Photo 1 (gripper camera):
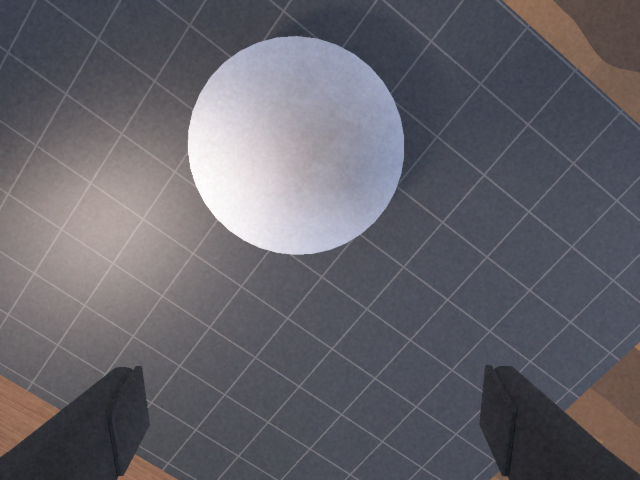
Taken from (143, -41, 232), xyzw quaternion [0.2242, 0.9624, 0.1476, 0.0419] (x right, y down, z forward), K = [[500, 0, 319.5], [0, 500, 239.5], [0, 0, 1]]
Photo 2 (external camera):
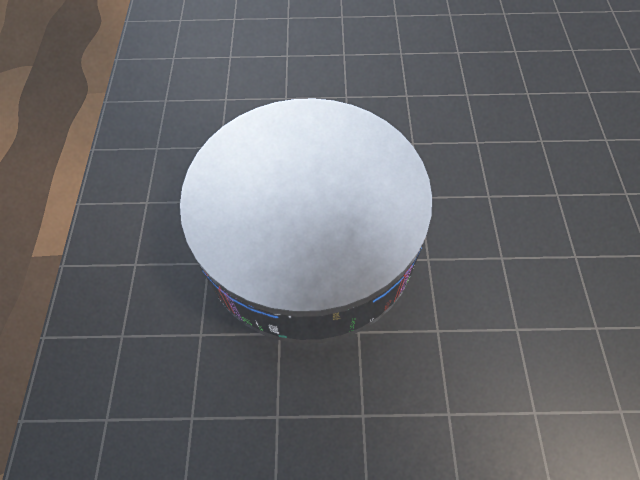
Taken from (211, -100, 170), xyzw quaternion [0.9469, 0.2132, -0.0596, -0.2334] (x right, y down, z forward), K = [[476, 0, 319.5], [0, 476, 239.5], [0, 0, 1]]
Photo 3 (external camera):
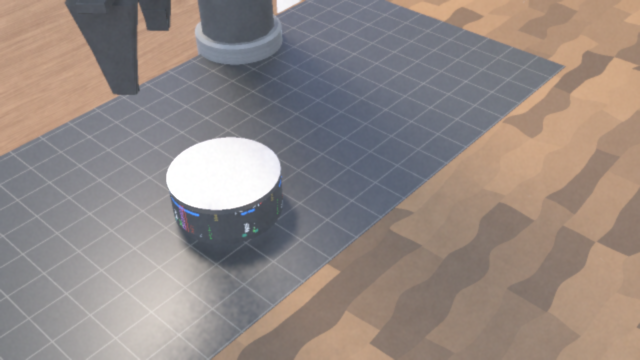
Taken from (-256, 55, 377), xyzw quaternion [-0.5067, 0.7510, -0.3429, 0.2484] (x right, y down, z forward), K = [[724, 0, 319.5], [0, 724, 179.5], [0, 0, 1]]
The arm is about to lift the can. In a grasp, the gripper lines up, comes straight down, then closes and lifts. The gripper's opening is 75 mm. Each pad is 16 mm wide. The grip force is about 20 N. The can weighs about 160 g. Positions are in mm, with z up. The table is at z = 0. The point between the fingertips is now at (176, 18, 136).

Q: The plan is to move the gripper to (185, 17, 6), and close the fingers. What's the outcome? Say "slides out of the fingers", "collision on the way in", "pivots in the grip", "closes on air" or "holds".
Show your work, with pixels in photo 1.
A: Open fingertips: (223, 235) and (381, 234)
Their height above the table: 6 mm
Way in: clear.
The fingers overlap it by 29 mm from their tips.
They meet a corner or a slope.
That's too steep for friction to hold.
Answer: slides out of the fingers

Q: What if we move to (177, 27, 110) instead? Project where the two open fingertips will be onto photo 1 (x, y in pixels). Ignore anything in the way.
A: (192, 366) and (462, 365)

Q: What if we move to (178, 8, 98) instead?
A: (165, 294) and (421, 293)

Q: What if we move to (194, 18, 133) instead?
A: (86, 415) and (403, 415)
